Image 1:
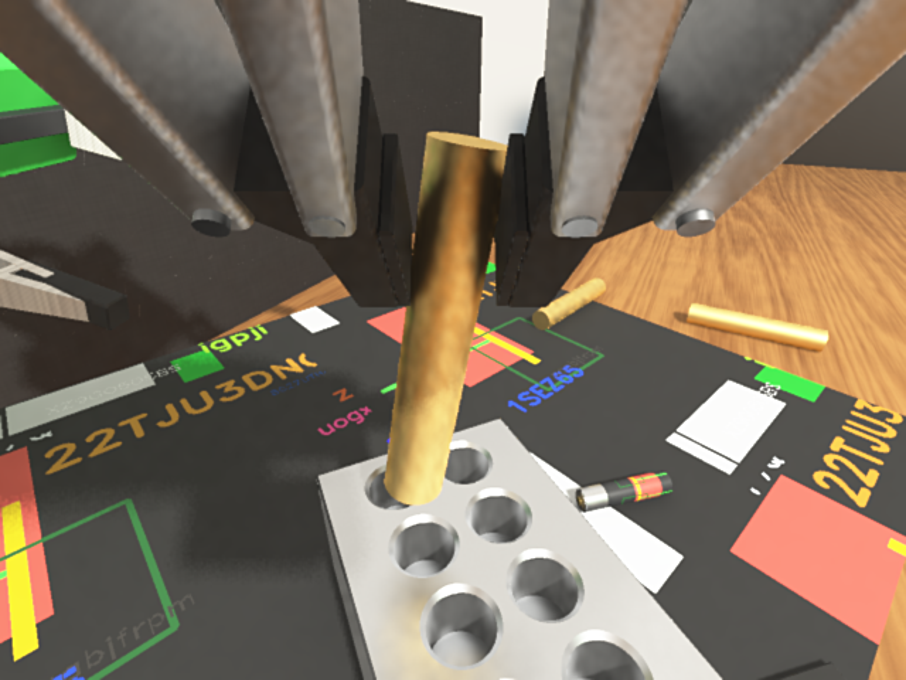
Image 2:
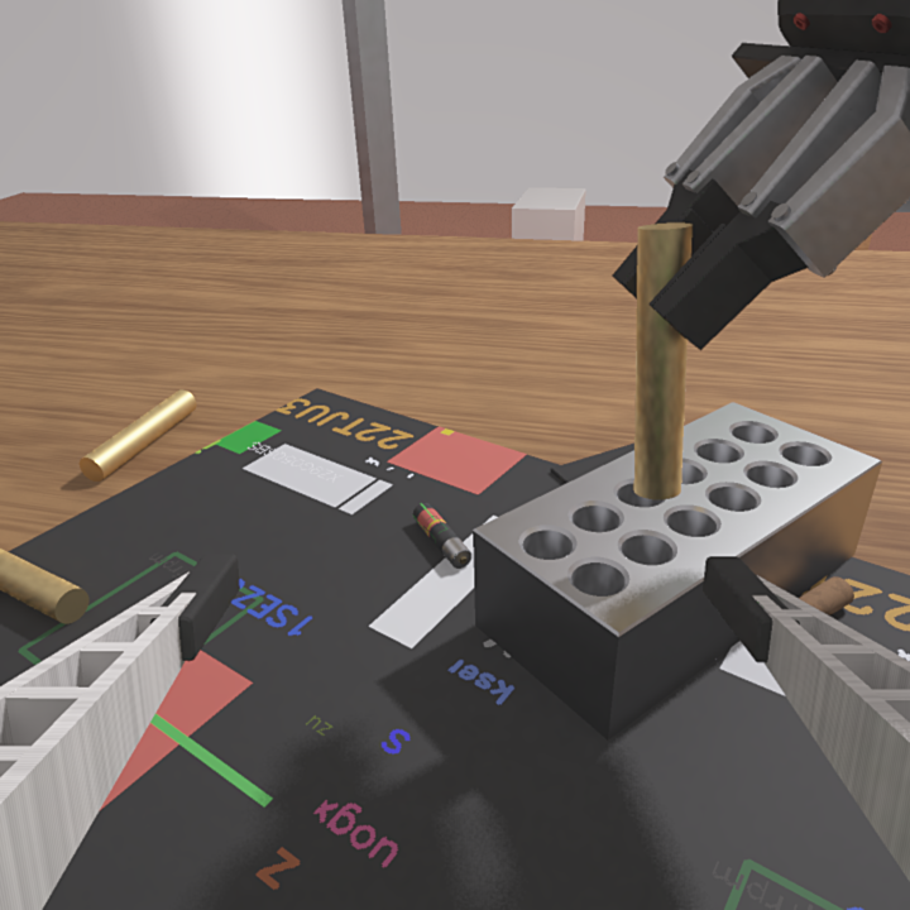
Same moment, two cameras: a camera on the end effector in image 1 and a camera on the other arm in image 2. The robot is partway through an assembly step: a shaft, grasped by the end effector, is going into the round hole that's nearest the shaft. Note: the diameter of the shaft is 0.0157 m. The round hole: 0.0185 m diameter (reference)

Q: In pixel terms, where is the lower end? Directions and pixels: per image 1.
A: [413, 481]
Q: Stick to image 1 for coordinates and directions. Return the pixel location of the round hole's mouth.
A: [424, 544]
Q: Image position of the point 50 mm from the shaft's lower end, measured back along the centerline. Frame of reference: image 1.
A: [440, 319]
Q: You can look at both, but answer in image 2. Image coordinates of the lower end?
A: [657, 490]
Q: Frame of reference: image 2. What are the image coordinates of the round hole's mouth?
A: [647, 547]
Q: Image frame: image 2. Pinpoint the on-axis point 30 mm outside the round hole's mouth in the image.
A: [655, 477]
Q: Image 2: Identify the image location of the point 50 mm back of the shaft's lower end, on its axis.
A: [661, 347]
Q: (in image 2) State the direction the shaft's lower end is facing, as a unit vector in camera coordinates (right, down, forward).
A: [0.08, 0.92, 0.39]
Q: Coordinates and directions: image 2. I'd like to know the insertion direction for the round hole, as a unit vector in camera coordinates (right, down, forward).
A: [0.03, 0.85, 0.53]
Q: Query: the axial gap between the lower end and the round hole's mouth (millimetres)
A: 26 mm
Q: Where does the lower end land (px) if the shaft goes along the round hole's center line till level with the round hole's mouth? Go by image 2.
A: [650, 550]
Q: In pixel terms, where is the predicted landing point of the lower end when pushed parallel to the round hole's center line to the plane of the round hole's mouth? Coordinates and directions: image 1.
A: [417, 544]
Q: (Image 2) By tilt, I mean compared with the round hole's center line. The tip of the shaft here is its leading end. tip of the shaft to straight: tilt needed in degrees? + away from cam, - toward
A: +7.8°
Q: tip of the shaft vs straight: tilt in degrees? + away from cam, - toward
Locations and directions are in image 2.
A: -7.8°
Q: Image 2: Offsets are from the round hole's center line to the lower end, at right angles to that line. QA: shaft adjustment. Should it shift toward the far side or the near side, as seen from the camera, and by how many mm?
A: Far side, 2 mm
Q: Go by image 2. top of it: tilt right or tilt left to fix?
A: right
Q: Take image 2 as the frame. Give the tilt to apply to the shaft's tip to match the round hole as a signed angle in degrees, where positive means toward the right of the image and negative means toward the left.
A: -4.8°
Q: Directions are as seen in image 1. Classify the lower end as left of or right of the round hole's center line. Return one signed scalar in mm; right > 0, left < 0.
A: -2
